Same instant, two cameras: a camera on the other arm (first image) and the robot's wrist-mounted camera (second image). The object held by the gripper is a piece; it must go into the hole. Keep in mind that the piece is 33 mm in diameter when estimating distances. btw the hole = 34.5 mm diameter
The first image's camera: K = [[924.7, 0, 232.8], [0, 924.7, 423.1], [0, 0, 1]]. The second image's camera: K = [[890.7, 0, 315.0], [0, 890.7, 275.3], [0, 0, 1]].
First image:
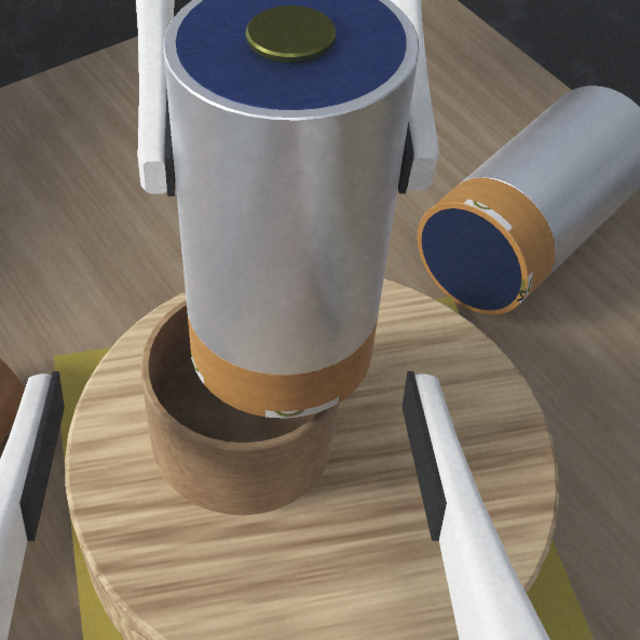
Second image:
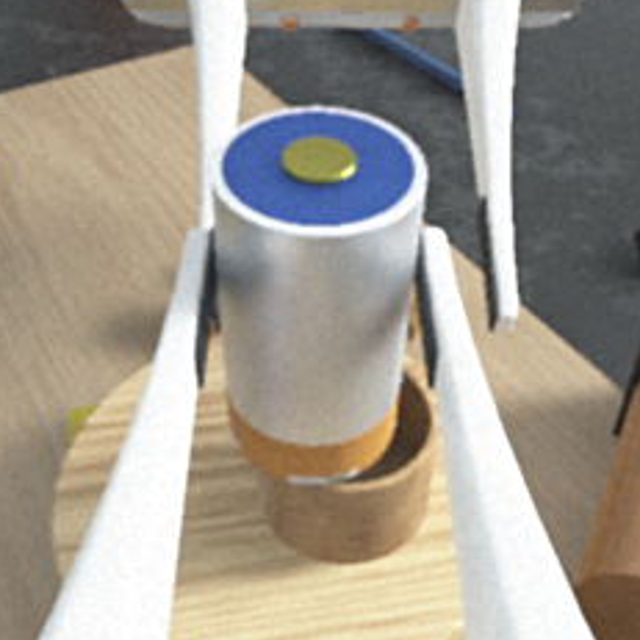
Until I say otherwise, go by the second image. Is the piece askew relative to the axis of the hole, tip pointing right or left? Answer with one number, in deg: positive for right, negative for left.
-1
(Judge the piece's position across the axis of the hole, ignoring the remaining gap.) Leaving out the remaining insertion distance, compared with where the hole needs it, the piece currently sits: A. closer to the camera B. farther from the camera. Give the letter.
A
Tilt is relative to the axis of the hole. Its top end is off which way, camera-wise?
Toward the camera.
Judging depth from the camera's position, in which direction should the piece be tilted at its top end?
Away from the camera's position
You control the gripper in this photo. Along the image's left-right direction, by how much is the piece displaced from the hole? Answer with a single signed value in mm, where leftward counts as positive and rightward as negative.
+7.0 mm
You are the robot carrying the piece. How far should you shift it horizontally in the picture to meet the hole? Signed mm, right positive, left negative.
+7.0 mm
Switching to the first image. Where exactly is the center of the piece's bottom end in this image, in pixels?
(281, 346)
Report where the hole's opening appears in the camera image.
(242, 362)
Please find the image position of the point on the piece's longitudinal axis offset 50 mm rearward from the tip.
(288, 111)
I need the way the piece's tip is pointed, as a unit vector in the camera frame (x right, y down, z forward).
[0.02, 0.58, 0.81]
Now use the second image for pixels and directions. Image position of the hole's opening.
(346, 414)
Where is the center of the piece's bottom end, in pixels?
(311, 414)
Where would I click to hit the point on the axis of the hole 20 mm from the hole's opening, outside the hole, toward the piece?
(348, 343)
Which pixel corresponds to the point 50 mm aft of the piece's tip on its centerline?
(316, 220)
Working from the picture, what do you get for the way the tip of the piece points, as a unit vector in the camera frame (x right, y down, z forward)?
[-0.02, 0.73, 0.68]
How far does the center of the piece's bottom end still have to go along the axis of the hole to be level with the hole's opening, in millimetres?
2.1 mm
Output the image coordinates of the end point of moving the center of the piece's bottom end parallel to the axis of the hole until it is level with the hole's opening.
(311, 421)
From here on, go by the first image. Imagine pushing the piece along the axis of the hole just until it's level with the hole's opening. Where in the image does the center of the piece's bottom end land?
(280, 353)
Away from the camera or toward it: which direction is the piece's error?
Away from the camera.
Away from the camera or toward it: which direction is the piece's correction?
Toward the camera.
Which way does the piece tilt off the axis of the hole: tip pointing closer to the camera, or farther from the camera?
Closer
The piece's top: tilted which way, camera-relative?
Away from the camera.
